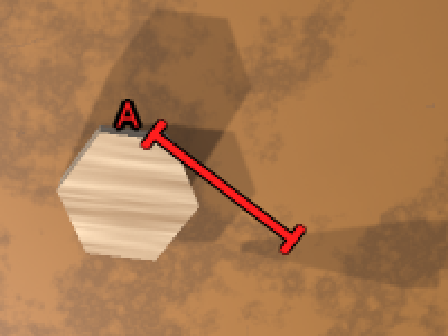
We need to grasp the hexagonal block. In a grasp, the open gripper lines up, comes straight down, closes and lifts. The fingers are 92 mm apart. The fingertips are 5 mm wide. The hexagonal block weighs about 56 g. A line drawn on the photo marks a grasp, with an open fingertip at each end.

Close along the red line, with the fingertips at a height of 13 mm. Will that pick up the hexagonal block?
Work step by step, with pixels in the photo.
Open fingertips: (153, 134) and (292, 239)
Way in: a finger hits the hexagonal block at (154, 139).
Answer: No.
